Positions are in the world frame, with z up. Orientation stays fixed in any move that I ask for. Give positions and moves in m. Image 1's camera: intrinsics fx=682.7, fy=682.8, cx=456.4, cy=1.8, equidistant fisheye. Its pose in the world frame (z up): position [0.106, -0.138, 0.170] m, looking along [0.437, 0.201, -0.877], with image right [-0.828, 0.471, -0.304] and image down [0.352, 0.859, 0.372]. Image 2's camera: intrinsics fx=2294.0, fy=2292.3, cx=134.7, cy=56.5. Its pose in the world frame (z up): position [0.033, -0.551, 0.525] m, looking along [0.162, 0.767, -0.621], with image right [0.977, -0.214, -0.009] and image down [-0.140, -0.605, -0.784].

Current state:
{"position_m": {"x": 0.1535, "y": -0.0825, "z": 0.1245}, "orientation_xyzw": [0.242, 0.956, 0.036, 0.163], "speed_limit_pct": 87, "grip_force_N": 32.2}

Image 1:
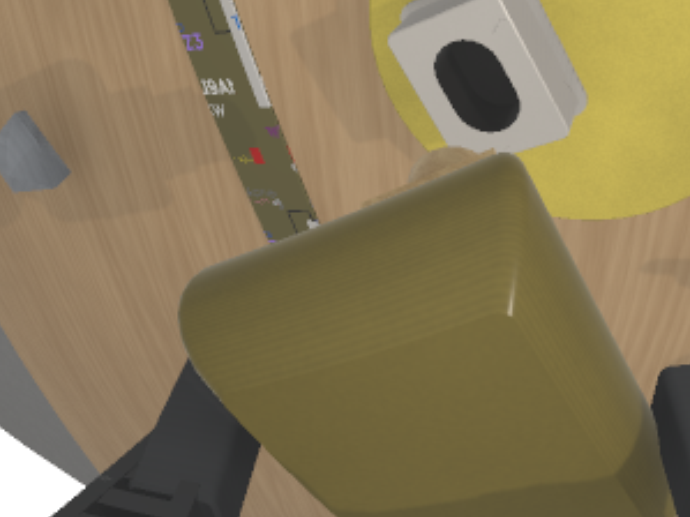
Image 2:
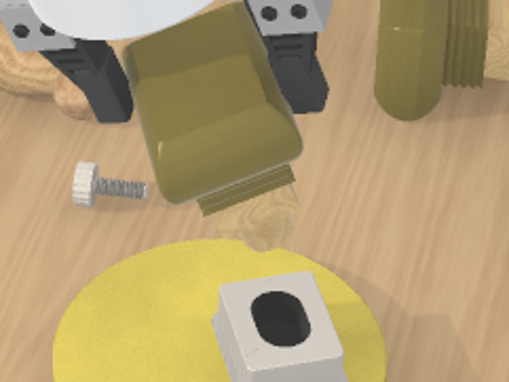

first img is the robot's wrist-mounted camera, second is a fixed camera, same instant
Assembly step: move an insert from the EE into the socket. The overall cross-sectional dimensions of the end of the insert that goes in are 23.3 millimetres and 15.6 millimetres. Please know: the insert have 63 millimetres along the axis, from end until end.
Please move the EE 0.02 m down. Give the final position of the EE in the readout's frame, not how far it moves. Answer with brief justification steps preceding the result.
Now at {"x": 0.1535, "y": -0.0825, "z": 0.1245}
Move by {"x": 0.0000, "y": 0.0000, "z": -0.0200}
x: 0.1535 + 0.0000 = 0.1535
y: -0.0825 + 0.0000 = -0.0825
z: 0.1245 - 0.0200 = 0.1045
Answer: {"x": 0.1535, "y": -0.0825, "z": 0.1045}

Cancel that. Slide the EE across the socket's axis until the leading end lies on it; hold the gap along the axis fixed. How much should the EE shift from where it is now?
{"x": 0.0037, "y": -0.0070, "z": 0.0000}

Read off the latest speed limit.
87%
